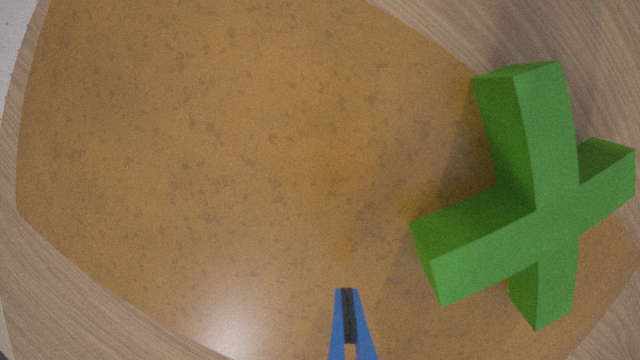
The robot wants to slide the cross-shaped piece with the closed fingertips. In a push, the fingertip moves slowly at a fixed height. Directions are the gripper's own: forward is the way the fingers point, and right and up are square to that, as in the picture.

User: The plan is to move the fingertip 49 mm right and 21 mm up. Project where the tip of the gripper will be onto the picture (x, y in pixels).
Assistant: [460, 250]

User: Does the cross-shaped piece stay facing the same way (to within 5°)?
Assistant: Yes.

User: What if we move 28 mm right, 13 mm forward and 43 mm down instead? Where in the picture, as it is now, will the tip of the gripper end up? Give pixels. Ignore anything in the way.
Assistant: [390, 336]

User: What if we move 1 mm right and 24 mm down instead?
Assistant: [345, 330]
